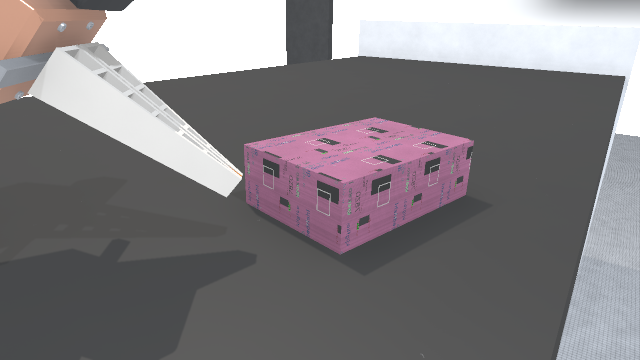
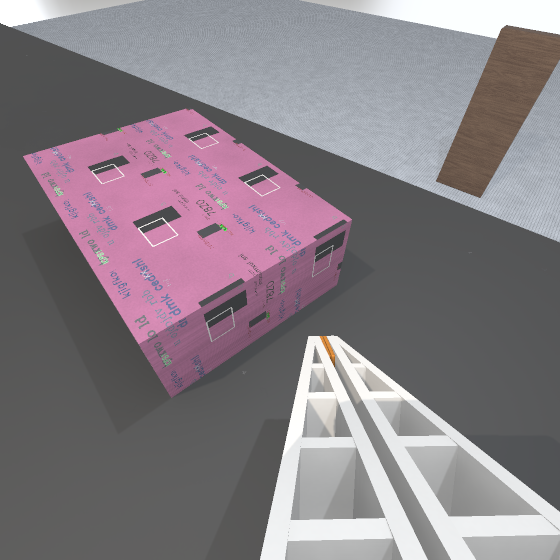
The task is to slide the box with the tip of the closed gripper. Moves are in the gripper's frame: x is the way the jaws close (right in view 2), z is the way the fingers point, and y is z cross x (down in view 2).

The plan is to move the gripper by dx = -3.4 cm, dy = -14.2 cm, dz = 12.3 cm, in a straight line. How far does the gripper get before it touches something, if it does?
About 4.2 cm

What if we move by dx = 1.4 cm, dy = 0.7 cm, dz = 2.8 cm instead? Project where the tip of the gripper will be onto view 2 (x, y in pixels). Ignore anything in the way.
(342, 344)

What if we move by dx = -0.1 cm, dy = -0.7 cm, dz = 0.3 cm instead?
(318, 334)
